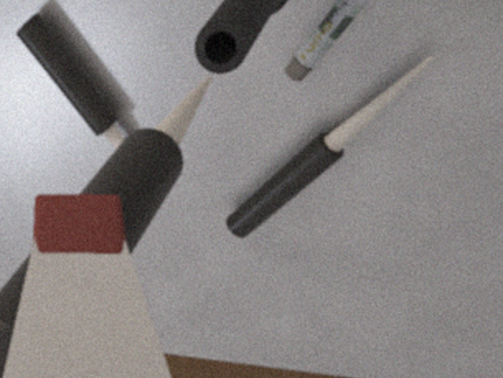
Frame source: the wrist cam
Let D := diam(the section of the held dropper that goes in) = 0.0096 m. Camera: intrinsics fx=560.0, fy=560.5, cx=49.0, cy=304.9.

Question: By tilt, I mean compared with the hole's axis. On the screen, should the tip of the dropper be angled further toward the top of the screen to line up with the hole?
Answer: Yes

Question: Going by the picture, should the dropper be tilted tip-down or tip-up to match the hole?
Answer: tip-up

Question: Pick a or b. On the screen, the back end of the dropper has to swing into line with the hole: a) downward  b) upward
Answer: a

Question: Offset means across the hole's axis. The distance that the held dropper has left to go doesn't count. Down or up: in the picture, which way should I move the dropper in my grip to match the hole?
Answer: up

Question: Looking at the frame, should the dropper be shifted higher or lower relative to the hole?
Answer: Higher
